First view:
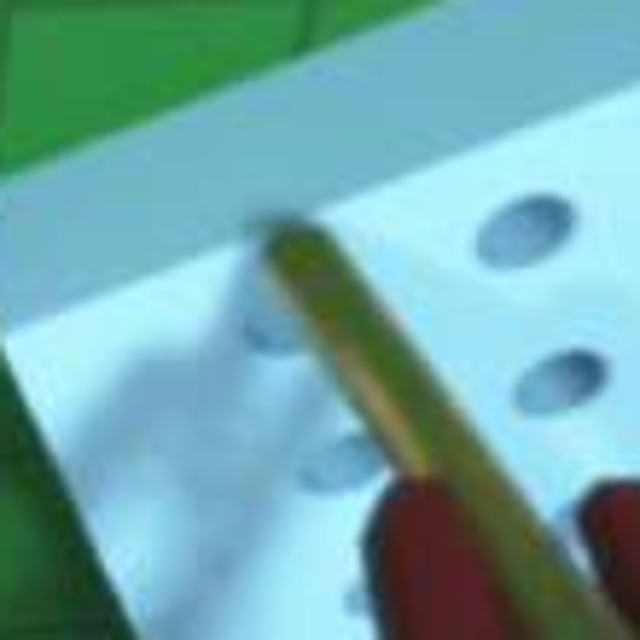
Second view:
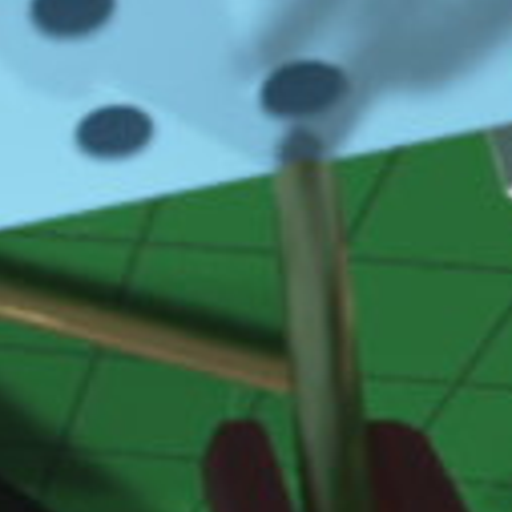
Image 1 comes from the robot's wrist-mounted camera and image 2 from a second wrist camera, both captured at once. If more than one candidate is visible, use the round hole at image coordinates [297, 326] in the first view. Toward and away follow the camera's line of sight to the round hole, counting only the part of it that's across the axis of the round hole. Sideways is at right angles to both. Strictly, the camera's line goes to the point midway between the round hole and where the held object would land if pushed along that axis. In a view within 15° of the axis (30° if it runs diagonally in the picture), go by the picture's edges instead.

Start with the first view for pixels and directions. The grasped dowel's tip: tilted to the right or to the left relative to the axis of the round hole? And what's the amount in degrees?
left, 5°
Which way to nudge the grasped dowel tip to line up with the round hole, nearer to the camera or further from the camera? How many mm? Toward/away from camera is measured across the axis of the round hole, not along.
further, 8.1 mm
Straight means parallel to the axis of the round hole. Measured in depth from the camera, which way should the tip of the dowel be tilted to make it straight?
Toward the camera
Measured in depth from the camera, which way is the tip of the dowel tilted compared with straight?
Away from the camera
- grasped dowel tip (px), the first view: x=300, y=257
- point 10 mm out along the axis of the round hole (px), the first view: x=350, y=428
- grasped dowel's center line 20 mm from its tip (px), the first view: x=439, y=456
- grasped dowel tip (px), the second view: x=303, y=178
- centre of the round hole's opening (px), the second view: x=302, y=92
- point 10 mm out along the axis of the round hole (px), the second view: x=321, y=180
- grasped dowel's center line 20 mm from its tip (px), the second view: x=323, y=373
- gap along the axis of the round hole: 2.3 mm
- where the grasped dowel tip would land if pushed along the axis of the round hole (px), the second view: x=299, y=159
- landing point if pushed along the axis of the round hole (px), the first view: x=288, y=235
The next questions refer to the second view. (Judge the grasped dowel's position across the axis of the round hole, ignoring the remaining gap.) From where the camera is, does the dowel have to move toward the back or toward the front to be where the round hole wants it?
front
